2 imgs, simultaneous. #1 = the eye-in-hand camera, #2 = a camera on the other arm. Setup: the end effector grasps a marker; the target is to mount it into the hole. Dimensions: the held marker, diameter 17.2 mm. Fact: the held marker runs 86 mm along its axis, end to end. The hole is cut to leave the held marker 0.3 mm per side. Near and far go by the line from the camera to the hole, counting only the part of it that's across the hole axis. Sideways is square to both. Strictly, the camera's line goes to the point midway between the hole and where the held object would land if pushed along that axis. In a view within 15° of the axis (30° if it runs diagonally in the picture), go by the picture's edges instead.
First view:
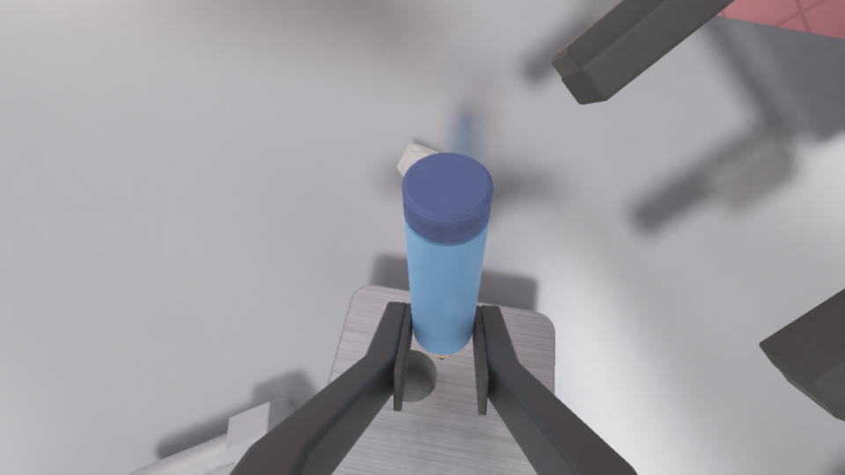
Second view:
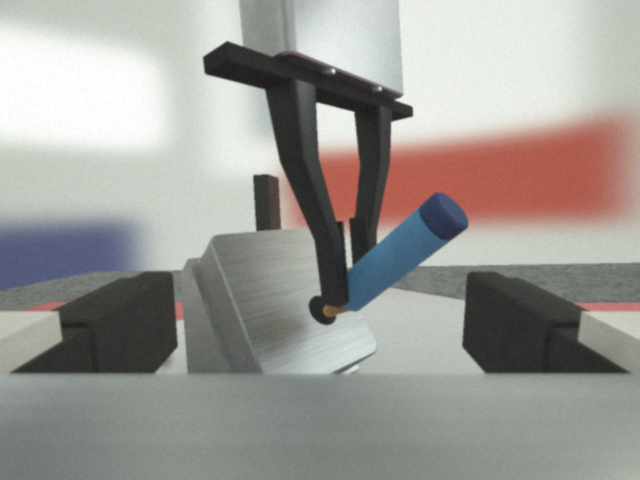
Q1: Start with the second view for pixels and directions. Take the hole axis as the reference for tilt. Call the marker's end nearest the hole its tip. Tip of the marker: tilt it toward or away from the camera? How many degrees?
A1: Away, 3°
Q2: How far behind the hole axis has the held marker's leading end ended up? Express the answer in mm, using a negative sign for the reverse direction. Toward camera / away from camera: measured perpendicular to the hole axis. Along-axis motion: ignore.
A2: -10.4
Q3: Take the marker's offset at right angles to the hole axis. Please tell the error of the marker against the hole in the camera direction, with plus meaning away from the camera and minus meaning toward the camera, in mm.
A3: -10.4 mm
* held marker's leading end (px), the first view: [441, 357]
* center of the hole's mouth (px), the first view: [410, 375]
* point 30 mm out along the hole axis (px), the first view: [413, 338]
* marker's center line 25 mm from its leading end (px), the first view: [442, 324]
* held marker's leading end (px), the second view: [320, 317]
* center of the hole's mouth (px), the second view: [322, 309]
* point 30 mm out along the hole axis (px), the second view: [354, 282]
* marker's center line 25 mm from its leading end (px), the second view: [350, 293]
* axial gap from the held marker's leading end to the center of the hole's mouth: 6.2 mm
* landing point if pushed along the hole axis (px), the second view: [314, 323]
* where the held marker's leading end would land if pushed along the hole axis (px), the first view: [440, 364]
